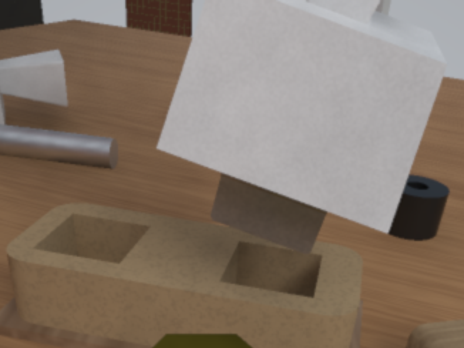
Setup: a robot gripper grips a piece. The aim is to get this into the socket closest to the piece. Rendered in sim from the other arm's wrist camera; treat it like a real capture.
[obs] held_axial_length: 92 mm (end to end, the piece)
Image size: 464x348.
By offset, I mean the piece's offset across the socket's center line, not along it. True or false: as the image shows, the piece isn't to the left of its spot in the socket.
False

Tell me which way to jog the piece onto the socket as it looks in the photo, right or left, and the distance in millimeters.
Right, 4 millimeters

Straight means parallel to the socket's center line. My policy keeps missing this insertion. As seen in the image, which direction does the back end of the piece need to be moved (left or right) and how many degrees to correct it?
Left, 12 degrees

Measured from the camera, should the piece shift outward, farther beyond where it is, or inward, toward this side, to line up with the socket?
Outward

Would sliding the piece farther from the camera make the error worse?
No

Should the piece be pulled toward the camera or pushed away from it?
pushed
